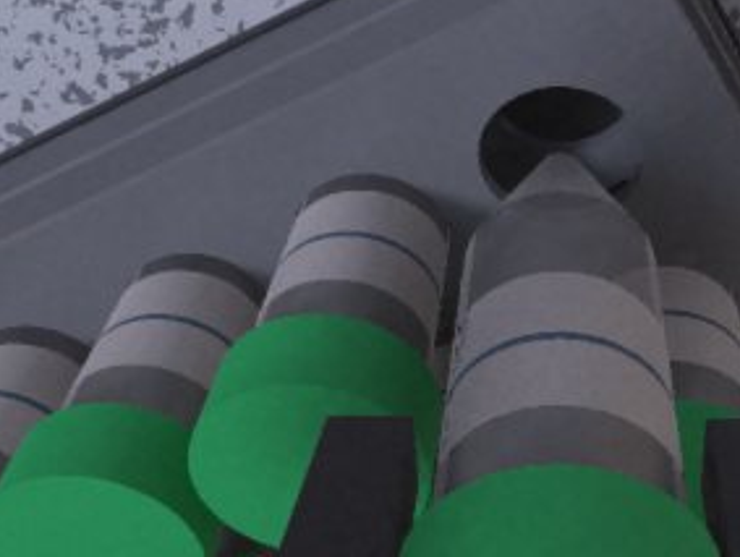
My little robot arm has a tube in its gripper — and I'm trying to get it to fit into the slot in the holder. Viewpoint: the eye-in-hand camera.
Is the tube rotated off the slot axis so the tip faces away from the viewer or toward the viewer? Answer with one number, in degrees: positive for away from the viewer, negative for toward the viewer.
2.8

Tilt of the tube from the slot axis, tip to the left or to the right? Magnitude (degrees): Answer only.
0.8° left

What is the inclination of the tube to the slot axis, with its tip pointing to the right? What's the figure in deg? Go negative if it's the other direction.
-0.8

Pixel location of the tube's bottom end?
[559, 170]

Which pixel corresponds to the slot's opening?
[560, 156]

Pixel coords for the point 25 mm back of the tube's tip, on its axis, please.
[559, 282]

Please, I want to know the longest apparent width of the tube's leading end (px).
41

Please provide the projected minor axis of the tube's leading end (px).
35

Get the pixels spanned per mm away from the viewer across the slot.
5.3

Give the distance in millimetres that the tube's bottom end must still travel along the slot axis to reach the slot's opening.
3.4 mm

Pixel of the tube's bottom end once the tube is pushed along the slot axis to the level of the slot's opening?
[560, 157]

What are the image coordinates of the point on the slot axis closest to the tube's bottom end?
[560, 170]

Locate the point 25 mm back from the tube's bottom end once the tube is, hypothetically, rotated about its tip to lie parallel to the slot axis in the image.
[556, 290]

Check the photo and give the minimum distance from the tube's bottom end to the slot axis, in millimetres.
0.1
